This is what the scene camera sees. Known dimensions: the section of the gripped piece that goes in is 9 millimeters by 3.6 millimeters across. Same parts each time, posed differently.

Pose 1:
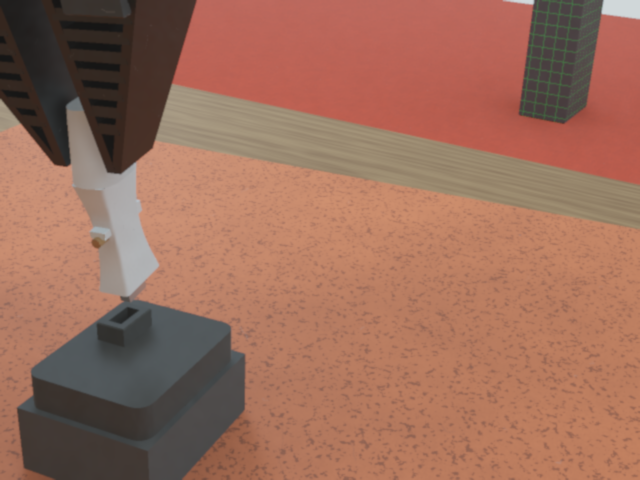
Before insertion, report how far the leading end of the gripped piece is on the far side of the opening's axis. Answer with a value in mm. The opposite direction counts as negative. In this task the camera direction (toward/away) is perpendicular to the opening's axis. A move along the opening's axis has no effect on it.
-3
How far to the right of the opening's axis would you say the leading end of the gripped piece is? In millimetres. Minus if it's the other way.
+3
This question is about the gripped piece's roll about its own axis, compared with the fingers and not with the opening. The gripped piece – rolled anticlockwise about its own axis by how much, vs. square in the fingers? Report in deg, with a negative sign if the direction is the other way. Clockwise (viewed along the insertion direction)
0
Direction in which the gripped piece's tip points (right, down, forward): [0.09, 0.85, 0.53]

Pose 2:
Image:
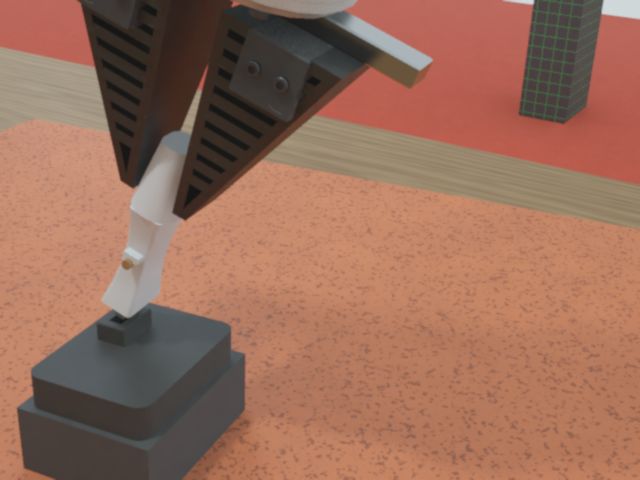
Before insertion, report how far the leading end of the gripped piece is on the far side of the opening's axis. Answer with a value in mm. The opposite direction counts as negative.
+1
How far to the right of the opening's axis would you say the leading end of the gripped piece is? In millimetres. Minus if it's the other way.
+1
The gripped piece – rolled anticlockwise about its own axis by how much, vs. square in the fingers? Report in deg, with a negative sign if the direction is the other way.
0
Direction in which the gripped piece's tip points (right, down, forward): [-0.35, 0.77, 0.53]

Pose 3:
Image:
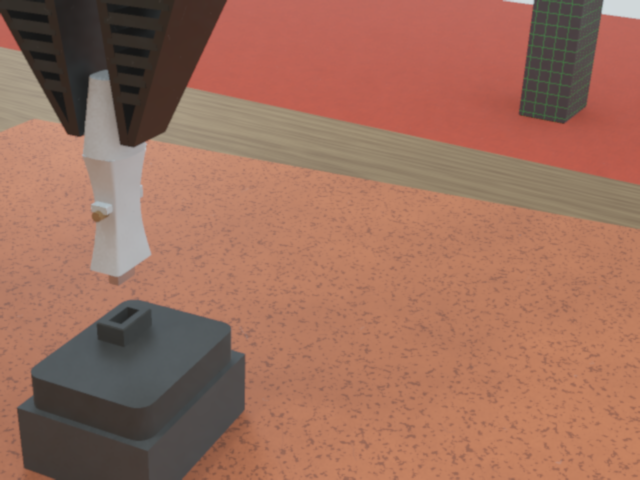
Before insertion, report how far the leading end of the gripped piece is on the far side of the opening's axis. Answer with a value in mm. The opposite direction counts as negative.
0
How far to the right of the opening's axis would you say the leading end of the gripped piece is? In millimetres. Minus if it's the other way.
0
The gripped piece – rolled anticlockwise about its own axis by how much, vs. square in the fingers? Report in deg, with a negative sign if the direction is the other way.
0
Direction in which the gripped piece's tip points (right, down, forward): [-0.04, 0.91, 0.42]

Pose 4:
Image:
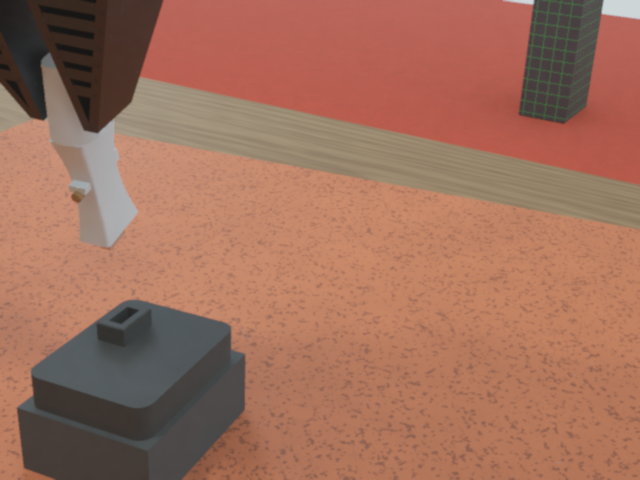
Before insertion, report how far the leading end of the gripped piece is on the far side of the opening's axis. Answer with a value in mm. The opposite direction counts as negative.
+5
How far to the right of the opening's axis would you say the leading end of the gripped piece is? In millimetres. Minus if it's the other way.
-2
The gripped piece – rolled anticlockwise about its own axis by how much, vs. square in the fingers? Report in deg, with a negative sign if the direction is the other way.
+4
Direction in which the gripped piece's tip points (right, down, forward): [0.06, 0.75, 0.66]

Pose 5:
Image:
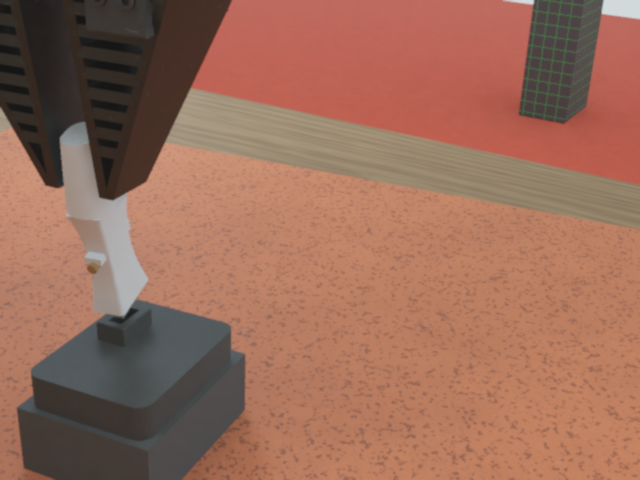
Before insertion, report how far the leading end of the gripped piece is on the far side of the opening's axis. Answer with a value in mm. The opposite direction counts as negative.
0
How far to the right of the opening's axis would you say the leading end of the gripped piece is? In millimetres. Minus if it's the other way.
0
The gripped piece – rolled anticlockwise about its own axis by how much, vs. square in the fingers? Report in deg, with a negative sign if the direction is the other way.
+7
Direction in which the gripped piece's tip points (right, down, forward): [0.05, 0.78, 0.62]

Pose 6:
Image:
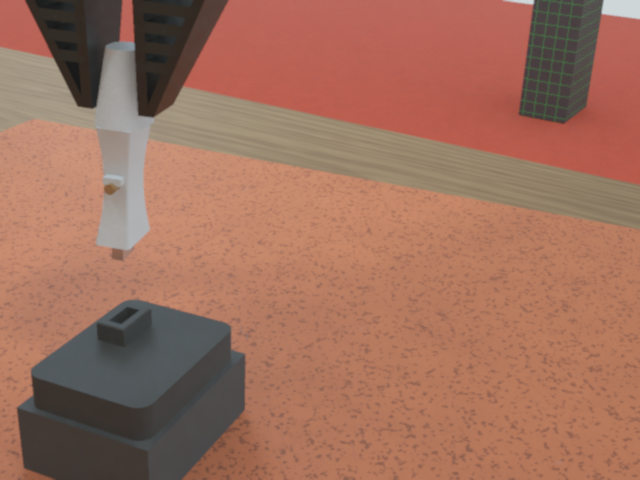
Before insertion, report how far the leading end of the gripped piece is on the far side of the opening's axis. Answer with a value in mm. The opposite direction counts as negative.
+2
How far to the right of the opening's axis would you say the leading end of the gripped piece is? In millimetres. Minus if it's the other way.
+1
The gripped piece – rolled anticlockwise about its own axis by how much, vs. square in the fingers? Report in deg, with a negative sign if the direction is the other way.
0
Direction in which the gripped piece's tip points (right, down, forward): [-0.09, 0.92, 0.39]

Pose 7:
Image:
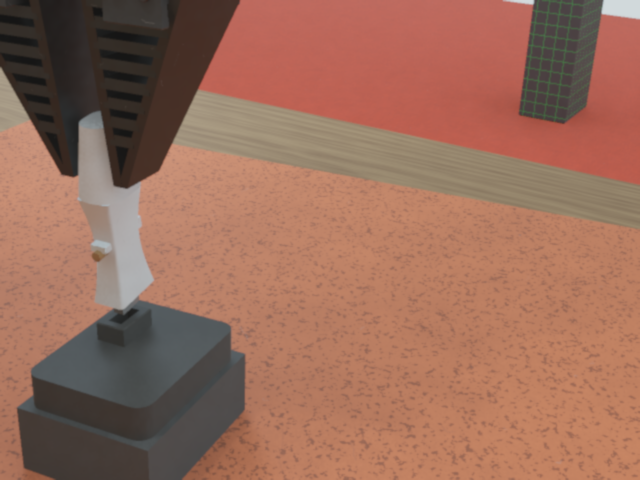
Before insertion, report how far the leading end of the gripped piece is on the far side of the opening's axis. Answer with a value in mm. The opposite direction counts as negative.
+2
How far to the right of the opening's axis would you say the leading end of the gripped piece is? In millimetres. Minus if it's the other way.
+1
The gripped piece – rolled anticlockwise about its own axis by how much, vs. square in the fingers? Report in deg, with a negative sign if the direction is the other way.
0
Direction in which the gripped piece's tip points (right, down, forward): [0.01, 0.85, 0.53]

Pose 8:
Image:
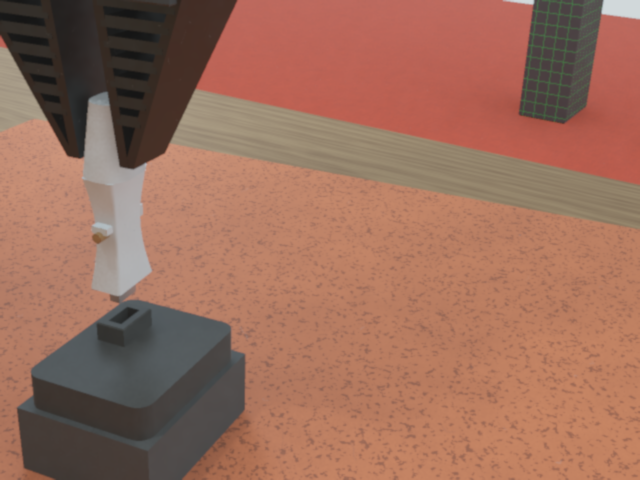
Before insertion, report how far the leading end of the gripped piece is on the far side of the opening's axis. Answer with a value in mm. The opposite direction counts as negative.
0
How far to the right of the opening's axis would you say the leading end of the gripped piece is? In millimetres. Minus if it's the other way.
0
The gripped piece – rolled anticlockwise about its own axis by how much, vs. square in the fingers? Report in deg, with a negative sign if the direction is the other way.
0
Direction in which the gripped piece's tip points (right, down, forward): [-0.04, 0.89, 0.46]
